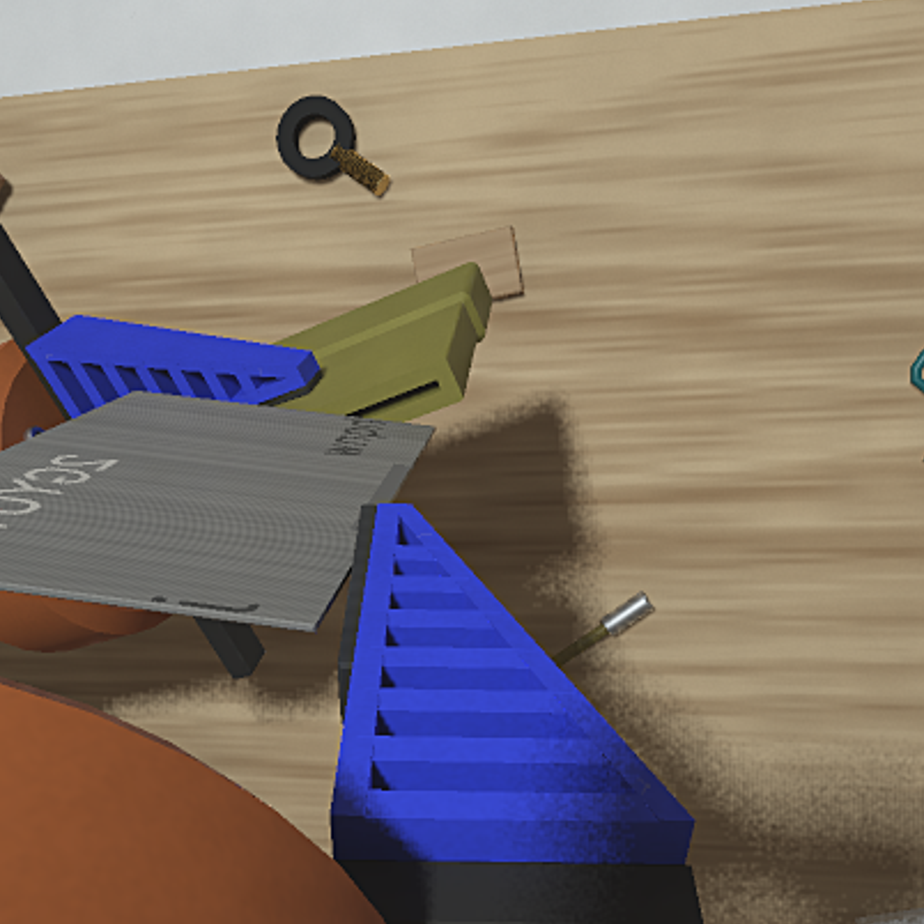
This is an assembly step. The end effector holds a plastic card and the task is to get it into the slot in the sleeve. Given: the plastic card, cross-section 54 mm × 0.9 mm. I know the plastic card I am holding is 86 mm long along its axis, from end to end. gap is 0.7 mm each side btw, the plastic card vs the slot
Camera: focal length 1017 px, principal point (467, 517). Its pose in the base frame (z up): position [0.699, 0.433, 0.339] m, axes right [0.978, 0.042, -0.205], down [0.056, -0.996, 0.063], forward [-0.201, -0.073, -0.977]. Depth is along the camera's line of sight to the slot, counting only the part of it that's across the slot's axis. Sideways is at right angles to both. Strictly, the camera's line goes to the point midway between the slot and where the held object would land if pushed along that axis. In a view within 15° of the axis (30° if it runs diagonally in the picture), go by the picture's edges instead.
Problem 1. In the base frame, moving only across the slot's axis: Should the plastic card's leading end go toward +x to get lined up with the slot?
Yes
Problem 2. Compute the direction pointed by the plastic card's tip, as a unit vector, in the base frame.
[-0.11, 0.24, -0.97]
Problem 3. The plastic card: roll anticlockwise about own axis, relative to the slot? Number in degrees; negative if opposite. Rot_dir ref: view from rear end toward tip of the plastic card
-28
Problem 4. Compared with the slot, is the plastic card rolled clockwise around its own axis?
Yes
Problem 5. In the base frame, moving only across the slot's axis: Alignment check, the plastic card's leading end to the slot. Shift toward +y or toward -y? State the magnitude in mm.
-y, 7.2 mm
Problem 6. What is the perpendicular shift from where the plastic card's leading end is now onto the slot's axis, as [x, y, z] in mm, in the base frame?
[1.1, -7.2, -3.4]
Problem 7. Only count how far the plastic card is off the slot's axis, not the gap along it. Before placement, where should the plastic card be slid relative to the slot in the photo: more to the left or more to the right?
It should be slid more to the right.
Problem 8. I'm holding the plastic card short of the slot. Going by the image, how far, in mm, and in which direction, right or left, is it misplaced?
5.4 mm, left
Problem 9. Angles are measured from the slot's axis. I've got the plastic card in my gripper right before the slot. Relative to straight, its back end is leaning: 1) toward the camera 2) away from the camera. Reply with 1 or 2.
1
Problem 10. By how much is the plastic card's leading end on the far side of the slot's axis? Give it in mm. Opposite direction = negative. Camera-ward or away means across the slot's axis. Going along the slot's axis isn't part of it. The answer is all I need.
-5.9
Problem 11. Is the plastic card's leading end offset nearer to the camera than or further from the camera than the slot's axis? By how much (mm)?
Nearer, 5.9 mm
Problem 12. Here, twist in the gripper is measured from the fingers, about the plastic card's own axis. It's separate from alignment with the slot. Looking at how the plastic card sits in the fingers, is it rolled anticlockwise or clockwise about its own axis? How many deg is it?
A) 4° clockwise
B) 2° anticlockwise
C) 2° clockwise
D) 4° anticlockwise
A
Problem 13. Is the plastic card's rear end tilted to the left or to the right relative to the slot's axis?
Left
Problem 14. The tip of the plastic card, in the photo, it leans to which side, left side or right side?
right
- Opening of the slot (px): (304, 437)
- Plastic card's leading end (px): (284, 410)
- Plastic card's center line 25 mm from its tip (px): (239, 443)
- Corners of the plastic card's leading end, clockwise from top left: (143, 391), (427, 425), (427, 430), (143, 396)
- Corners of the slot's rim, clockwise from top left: (176, 479), (435, 380), (441, 391), (182, 489)
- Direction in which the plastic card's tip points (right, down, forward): [0.10, -0.30, 0.95]
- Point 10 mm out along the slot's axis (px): (291, 459)
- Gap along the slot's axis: 6.5 mm
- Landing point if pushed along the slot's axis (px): (292, 396)
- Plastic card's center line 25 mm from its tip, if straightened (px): (245, 471)
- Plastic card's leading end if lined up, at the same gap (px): (296, 451)
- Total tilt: 11°
